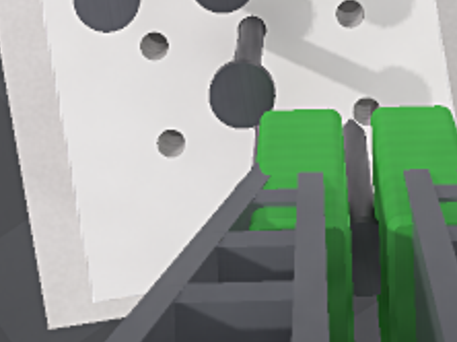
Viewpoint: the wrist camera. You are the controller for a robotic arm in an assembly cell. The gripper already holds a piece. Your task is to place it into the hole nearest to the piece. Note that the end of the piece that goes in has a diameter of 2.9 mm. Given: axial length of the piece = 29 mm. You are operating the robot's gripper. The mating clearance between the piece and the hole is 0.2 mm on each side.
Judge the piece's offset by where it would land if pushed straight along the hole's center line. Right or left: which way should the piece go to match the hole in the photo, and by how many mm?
Right, 2 mm
